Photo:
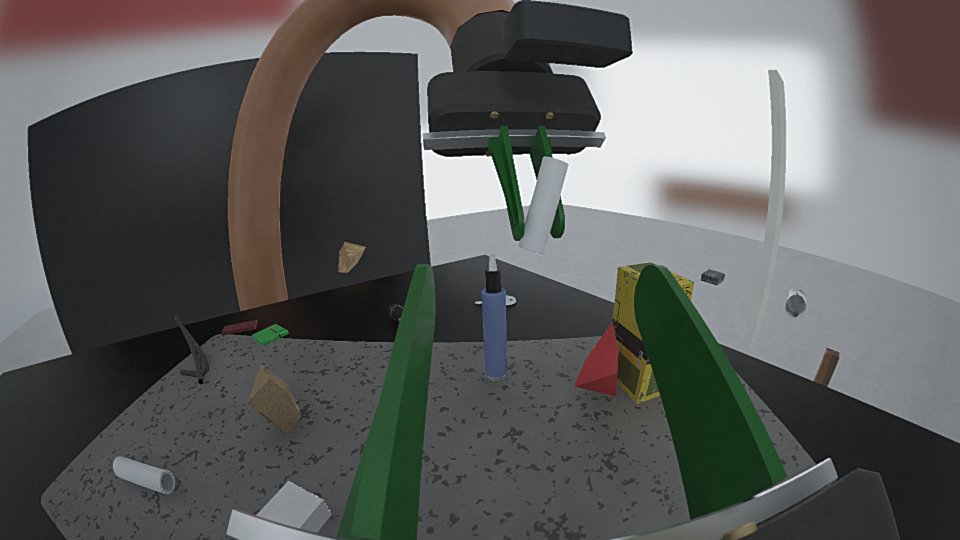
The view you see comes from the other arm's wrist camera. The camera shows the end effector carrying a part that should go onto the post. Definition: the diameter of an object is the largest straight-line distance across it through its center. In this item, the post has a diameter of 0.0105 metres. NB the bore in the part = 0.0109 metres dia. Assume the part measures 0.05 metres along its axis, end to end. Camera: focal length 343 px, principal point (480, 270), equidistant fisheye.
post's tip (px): (492, 255)
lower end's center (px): (530, 249)
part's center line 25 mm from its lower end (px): (543, 205)
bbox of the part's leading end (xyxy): [518, 245, 543, 253]
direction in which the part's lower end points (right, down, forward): [-0.26, 0.95, 0.19]
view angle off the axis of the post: 74°
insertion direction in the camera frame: [0.05, 0.95, 0.31]
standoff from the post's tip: 8.9 mm
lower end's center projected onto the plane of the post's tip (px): (531, 265)
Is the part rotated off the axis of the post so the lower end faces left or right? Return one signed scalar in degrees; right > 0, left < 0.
-17
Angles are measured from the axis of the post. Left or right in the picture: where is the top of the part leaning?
Right
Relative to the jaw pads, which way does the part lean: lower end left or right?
left
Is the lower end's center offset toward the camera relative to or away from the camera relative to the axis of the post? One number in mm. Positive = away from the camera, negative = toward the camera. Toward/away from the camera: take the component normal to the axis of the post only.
-21.4
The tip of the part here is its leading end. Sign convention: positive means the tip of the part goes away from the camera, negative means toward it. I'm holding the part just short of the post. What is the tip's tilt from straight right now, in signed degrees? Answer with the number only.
-9
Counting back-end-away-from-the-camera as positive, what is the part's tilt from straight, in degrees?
9 degrees
